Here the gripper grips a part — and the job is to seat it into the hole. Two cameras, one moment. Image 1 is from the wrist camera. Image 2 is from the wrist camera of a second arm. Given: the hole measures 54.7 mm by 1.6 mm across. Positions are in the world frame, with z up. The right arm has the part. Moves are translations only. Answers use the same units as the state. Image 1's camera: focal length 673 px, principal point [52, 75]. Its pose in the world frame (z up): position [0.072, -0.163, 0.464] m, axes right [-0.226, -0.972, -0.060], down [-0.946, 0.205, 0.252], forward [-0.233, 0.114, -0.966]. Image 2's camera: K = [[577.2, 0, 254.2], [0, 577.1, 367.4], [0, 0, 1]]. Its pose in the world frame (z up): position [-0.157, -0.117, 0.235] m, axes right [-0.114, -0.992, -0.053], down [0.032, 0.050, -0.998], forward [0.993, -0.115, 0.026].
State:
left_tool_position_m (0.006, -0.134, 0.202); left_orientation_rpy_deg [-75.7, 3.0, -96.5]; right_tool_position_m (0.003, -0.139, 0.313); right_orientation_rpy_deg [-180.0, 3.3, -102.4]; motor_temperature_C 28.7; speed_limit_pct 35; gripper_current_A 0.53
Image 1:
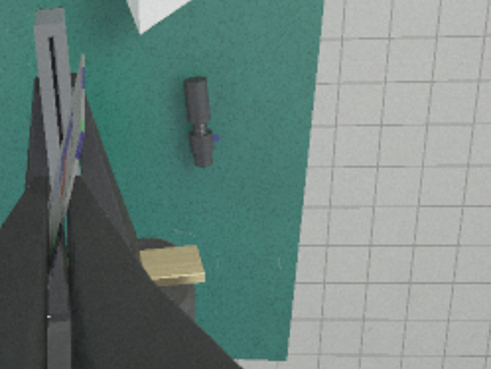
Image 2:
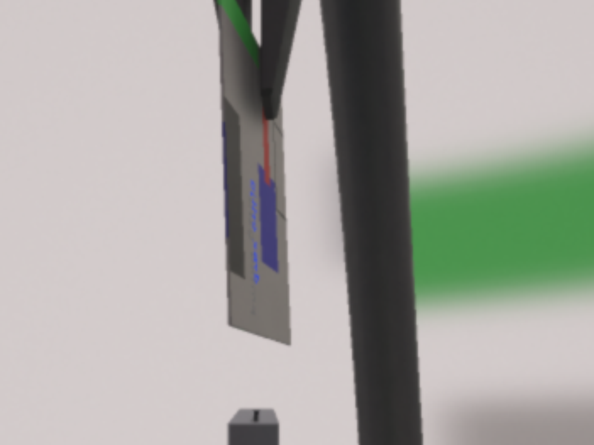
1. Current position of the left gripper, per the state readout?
(0.006, -0.134, 0.202)
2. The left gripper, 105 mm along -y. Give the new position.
(0.006, -0.239, 0.202)
